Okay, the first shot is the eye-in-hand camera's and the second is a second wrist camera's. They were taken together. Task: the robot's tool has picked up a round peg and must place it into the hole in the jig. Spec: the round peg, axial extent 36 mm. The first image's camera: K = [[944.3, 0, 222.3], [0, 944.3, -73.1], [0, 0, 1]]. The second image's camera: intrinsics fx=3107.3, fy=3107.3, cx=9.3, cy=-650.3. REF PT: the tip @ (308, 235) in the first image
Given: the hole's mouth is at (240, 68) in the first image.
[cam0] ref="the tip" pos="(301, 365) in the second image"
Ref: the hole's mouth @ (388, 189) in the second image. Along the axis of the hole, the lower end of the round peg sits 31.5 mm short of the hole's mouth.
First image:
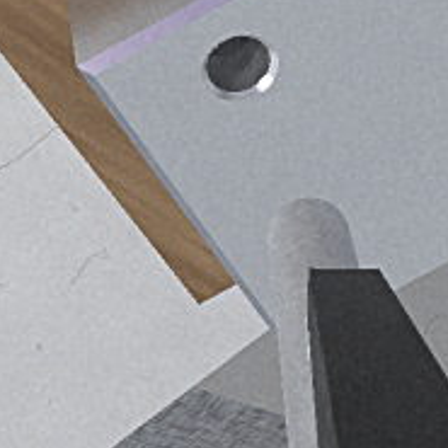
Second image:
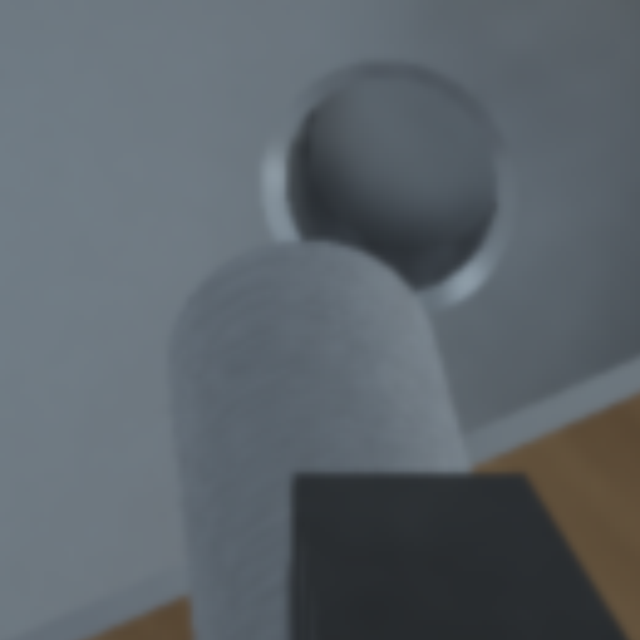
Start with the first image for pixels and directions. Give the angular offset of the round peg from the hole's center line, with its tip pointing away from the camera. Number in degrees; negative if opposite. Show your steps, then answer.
If it were straight, the round peg would be seen about 48° from end-on
It's seen about 30° from end-on
Its tail end leans 48 - 30 = 18° nearer to the camera, so its tip points further from the camera
Final answer: +18

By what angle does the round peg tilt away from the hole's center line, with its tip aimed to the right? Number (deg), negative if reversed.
+6
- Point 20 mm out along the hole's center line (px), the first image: (280, 165)
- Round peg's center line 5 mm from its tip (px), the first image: (313, 260)
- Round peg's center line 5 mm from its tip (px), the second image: (316, 447)
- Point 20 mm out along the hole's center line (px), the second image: (337, 290)
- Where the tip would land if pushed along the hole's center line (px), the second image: (389, 188)
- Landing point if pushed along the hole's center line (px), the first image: (239, 68)
